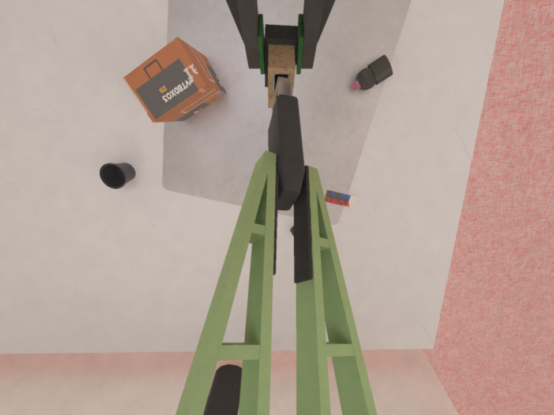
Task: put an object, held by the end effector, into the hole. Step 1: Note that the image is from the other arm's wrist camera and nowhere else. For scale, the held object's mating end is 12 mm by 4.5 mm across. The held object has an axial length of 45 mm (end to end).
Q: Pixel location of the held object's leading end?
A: [280, 92]
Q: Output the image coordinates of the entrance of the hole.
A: [280, 89]
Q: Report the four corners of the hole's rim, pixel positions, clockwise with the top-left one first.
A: [274, 73], [288, 74], [285, 103], [273, 103]
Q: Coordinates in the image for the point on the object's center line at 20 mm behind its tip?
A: [282, 133]
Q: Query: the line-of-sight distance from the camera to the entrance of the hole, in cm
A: 10.0 cm
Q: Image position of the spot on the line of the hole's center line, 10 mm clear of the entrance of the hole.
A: [280, 109]
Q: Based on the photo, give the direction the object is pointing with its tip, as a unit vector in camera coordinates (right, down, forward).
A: [-0.04, -0.90, 0.44]
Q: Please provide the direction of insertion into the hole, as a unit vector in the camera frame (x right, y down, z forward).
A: [-0.01, -0.90, 0.44]
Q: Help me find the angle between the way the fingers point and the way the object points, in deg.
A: 3
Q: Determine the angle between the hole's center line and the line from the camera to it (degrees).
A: 38
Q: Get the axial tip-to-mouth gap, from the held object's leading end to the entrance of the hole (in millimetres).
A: 1
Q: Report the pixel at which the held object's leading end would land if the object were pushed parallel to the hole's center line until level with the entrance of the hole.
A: [280, 89]
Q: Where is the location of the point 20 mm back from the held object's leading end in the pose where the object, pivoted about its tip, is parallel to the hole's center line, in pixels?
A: [281, 133]
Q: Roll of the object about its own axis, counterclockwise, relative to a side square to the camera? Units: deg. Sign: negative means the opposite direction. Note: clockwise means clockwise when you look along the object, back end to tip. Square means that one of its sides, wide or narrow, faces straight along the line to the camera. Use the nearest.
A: -16
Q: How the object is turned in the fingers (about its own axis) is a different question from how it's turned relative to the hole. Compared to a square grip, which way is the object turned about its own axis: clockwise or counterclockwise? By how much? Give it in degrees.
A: 15° counterclockwise
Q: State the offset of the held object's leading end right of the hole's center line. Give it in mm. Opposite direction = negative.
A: 0
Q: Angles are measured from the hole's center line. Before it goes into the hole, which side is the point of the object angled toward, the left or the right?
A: It's angled toward the left.
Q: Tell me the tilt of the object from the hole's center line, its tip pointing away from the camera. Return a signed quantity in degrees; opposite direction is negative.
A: 0
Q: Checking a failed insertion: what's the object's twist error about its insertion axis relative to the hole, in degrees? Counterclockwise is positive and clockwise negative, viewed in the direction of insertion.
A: -10°
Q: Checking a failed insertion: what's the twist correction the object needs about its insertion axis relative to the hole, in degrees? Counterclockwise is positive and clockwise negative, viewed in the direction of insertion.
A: 10°
